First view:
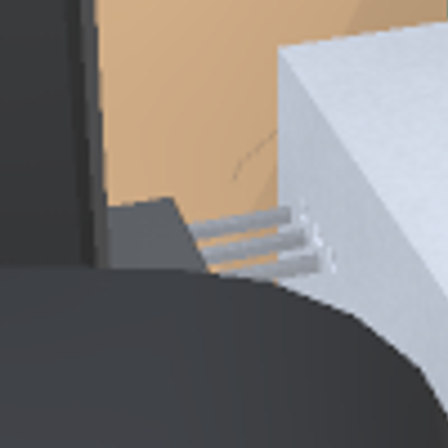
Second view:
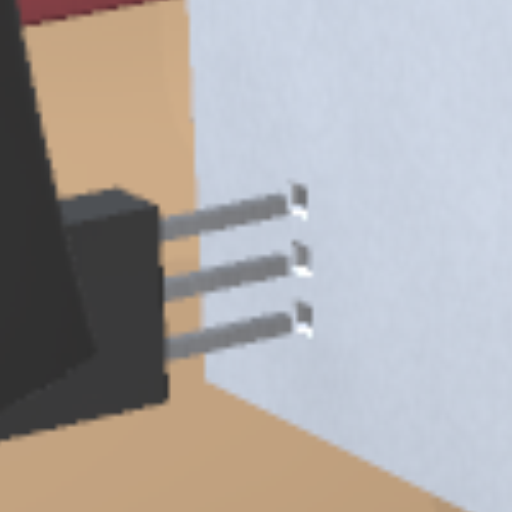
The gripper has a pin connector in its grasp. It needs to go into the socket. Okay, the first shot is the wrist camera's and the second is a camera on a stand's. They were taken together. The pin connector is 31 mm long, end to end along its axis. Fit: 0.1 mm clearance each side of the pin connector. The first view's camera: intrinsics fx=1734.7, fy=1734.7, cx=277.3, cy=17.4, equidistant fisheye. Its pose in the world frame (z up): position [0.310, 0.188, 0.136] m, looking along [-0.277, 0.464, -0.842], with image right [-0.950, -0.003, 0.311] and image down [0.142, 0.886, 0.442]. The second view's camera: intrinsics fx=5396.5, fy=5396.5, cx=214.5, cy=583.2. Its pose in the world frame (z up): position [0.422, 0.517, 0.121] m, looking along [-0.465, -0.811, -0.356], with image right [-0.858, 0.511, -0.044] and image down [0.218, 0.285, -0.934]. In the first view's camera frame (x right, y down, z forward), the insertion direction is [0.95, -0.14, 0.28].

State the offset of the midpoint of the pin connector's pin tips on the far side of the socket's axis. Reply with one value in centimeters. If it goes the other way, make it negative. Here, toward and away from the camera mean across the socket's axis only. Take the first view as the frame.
0.01
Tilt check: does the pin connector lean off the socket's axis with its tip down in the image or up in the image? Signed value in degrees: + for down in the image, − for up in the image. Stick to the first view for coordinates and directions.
0
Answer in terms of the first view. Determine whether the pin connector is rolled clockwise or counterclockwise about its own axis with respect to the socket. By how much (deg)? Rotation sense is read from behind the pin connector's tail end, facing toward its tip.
0 deg
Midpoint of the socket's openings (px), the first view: (317, 235)
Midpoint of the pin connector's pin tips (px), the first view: (304, 238)
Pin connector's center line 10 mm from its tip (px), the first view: (182, 260)
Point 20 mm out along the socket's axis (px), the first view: (71, 280)
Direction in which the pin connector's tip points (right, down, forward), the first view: [0.95, -0.14, 0.28]
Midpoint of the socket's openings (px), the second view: (301, 258)
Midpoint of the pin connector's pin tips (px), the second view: (285, 263)
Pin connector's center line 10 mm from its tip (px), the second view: (132, 297)
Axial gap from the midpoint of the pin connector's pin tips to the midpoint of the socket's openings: 0.11 cm
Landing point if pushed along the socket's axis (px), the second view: (302, 259)
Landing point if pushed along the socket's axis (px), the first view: (317, 235)
